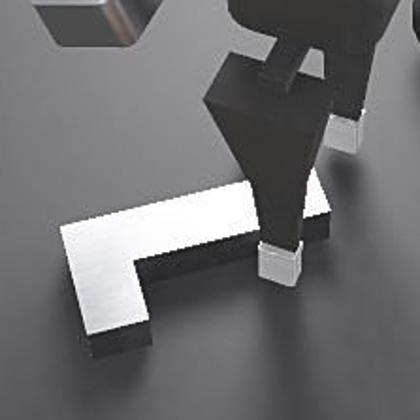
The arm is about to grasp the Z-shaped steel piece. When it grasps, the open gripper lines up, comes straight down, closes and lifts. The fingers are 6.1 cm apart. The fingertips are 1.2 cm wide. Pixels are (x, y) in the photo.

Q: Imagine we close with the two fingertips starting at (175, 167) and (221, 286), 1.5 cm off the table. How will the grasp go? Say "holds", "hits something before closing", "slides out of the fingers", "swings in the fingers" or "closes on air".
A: holds
